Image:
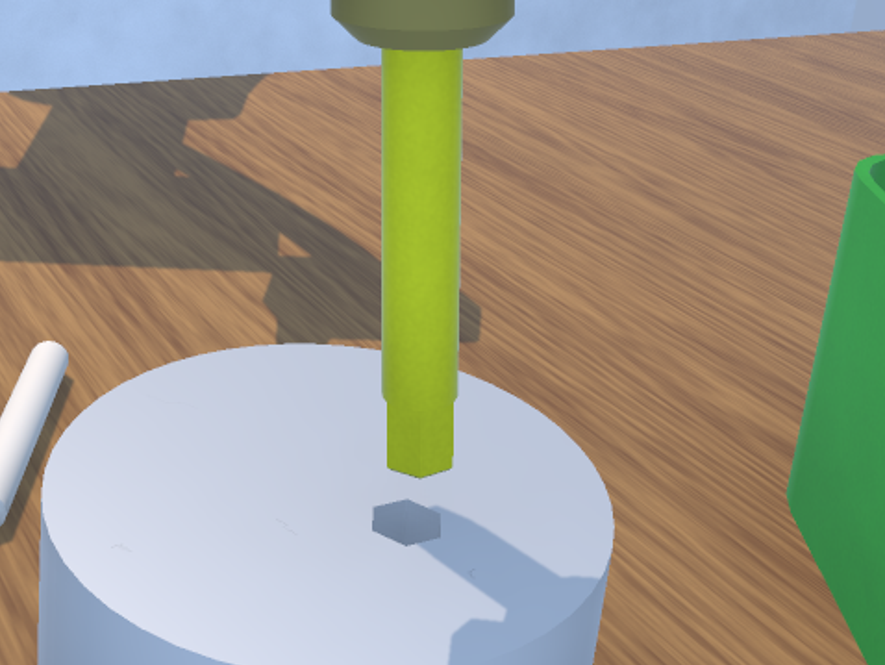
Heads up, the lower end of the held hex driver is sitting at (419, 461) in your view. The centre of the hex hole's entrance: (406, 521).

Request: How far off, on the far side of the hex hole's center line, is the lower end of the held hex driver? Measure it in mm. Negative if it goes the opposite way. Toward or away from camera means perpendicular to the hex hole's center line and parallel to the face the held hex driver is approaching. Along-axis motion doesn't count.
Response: 2.3
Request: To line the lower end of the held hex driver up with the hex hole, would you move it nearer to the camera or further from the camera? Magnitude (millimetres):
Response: Nearer, 2.3 mm
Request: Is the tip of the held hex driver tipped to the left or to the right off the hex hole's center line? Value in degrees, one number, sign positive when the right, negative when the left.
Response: 6
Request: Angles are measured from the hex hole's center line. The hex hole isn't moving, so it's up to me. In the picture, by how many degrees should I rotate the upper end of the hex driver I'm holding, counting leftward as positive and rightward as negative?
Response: -6°
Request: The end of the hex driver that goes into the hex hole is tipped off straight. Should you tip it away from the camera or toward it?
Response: away
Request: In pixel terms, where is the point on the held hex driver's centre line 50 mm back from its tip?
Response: (421, 95)
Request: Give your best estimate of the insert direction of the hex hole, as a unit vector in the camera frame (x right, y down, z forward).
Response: [-0.10, 0.95, 0.28]
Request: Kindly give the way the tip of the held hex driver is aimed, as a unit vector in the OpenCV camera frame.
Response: [0.00, 0.97, 0.25]
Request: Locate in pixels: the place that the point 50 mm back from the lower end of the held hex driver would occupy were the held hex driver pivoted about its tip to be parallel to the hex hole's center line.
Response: (461, 101)
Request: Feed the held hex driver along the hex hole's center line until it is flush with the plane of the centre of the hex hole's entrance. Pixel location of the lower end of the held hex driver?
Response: (413, 512)
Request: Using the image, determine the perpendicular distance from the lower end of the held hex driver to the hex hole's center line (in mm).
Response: 2.4 mm
